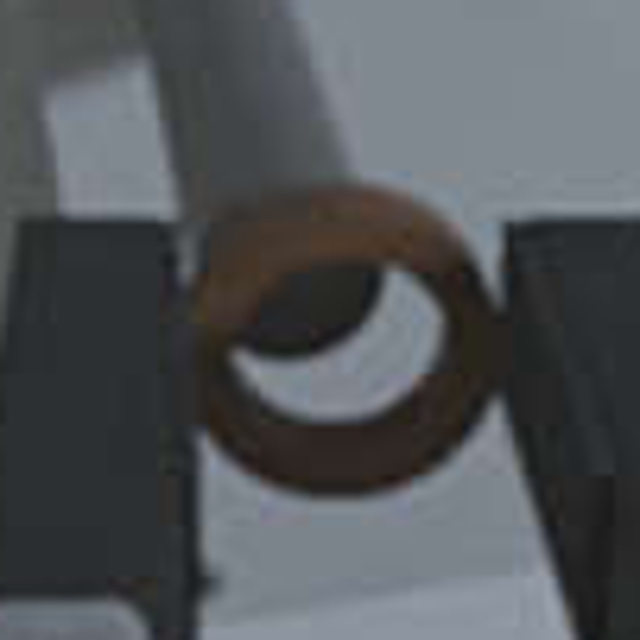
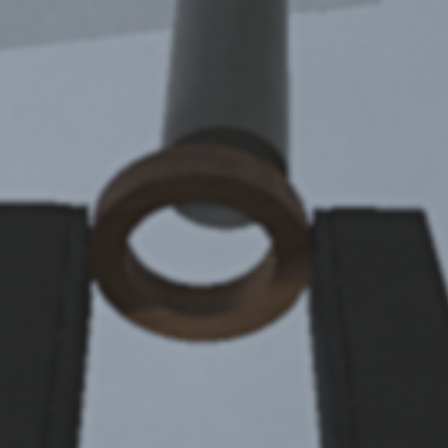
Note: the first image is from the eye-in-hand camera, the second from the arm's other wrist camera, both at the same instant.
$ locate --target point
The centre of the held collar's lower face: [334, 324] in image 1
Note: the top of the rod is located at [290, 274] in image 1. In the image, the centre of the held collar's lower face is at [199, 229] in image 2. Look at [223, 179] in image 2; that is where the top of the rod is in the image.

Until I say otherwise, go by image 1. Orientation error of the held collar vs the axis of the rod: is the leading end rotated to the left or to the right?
Right
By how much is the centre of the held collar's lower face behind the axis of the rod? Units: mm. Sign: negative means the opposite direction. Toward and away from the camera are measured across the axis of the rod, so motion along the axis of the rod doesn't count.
0.6
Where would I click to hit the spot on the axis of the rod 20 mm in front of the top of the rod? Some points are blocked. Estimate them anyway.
[334, 428]
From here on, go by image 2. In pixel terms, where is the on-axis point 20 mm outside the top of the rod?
[215, 341]
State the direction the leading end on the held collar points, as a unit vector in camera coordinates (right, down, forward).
[0.10, -0.53, 0.84]
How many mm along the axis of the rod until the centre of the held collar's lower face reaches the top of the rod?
6.9 mm
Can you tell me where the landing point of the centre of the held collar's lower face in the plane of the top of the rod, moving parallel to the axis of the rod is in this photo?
[202, 177]
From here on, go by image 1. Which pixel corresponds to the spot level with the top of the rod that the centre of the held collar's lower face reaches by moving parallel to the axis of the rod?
[319, 275]
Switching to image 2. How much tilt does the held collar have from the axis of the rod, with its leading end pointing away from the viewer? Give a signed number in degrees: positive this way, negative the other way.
1.1
